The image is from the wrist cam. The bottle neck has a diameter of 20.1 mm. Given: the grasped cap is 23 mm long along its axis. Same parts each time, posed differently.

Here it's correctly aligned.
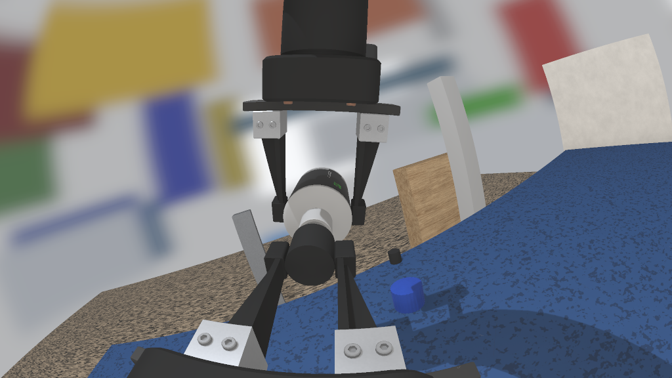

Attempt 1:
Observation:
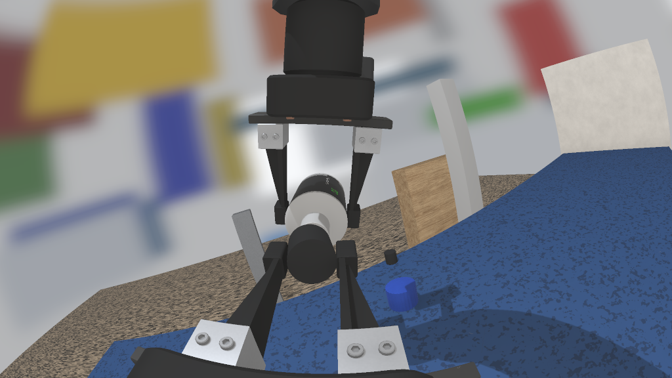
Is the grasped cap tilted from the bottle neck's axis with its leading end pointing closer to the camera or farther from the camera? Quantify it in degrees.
Farther, 10 degrees

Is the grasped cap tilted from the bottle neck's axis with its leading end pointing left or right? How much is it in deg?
Left, 7 degrees

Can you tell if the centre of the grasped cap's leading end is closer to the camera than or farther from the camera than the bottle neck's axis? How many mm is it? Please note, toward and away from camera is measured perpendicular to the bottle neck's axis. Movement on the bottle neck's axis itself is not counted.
Closer, 7 mm

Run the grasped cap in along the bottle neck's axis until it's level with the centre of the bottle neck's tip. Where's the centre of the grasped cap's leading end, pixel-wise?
(312, 226)

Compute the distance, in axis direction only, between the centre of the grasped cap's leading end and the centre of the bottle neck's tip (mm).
23 mm

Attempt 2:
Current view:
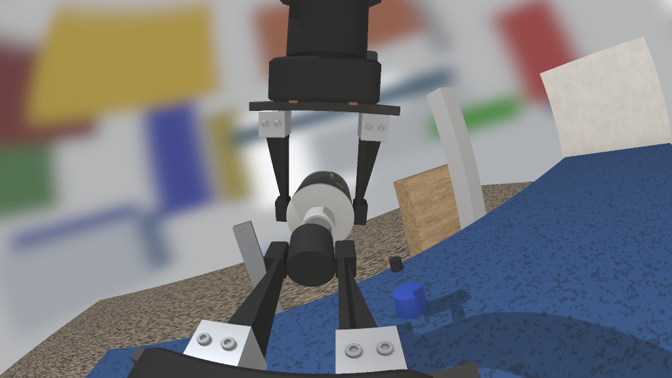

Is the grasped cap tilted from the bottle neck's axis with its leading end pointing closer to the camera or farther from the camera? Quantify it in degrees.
Closer, 9 degrees

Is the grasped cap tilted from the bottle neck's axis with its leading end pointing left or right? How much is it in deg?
Left, 6 degrees

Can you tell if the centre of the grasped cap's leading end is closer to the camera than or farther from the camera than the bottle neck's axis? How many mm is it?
Farther, 1 mm

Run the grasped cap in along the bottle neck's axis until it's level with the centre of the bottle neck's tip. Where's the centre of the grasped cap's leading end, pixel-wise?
(313, 232)

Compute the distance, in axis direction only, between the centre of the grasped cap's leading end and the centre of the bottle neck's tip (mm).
12 mm

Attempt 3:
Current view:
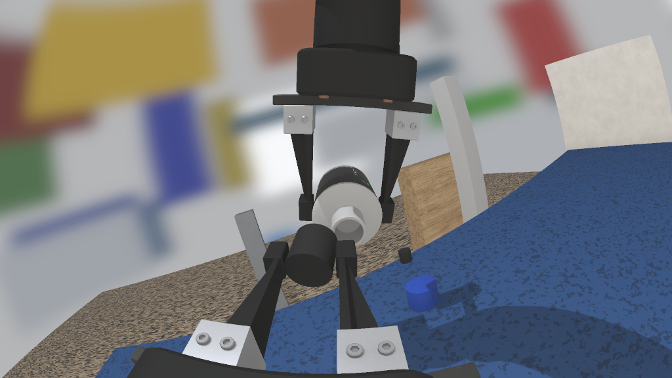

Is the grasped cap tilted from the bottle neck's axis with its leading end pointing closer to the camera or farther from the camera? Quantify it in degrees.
Closer, 11 degrees

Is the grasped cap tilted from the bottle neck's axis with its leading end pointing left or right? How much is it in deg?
Right, 6 degrees

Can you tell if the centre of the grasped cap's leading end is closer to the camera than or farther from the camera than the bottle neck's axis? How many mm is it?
Farther, 1 mm

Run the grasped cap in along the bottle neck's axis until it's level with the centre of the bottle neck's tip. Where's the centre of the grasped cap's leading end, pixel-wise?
(317, 233)

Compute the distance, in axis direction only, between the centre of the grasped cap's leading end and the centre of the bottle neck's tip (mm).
8 mm

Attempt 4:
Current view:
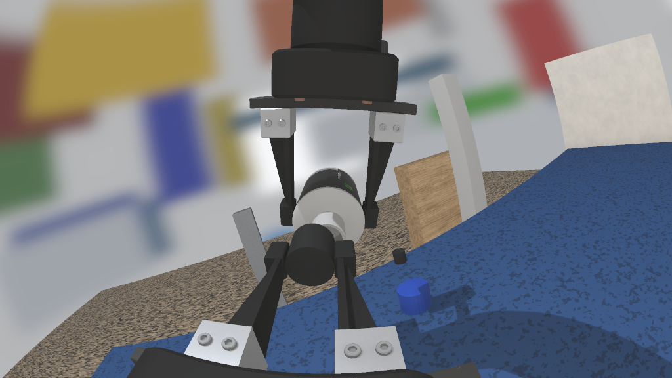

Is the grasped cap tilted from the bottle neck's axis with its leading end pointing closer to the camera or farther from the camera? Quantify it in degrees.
Closer, 2 degrees

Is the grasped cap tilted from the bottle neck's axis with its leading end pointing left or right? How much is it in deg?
0 degrees

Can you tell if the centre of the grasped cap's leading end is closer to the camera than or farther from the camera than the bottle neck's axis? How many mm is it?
Farther, 1 mm

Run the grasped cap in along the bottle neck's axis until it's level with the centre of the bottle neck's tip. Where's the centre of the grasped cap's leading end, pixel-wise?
(313, 240)

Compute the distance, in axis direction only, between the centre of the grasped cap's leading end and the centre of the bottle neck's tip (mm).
2 mm

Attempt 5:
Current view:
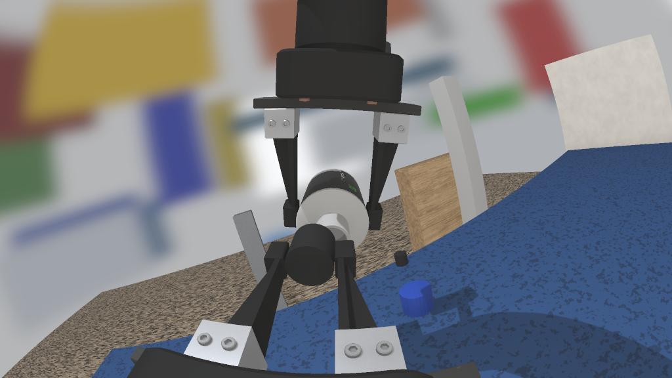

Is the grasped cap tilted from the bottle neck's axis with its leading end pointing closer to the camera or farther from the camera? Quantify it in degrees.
Closer, 1 degree

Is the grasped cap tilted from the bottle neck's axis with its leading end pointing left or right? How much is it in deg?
Right, 2 degrees

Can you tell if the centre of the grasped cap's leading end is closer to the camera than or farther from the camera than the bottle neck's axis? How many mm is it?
Farther, 1 mm

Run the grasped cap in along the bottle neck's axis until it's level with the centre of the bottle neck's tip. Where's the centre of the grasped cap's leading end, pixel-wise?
(314, 241)

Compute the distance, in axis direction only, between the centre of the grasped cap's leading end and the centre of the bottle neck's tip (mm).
1 mm

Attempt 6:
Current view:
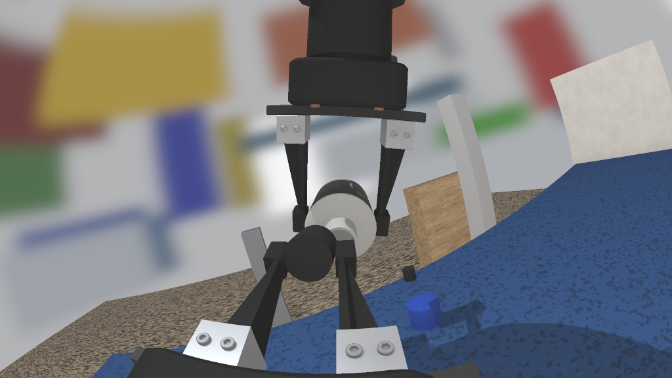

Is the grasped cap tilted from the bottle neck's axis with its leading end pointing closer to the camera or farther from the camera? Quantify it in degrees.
Farther, 8 degrees

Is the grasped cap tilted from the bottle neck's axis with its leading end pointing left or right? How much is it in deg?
Right, 6 degrees

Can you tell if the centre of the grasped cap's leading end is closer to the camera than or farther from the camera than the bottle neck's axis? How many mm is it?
Farther, 2 mm

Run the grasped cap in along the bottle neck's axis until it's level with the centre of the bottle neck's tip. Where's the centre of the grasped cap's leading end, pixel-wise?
(316, 243)

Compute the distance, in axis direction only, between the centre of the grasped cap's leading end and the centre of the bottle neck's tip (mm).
2 mm

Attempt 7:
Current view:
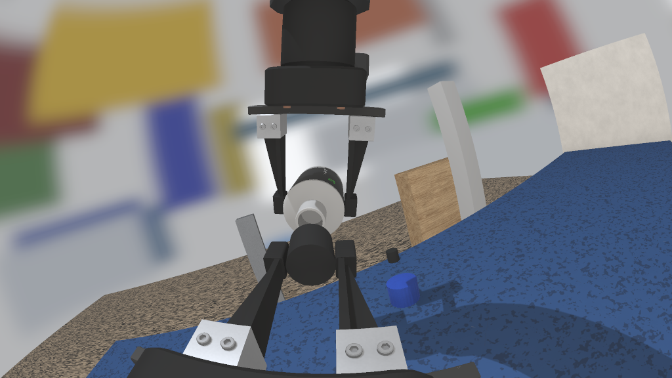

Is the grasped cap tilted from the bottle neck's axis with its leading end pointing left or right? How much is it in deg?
Left, 5 degrees

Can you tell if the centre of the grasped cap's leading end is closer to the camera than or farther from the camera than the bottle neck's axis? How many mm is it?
Closer, 1 mm

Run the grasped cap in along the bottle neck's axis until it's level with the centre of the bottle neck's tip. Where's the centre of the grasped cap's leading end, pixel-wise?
(315, 221)

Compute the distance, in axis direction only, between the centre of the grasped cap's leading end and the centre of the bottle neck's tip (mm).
29 mm
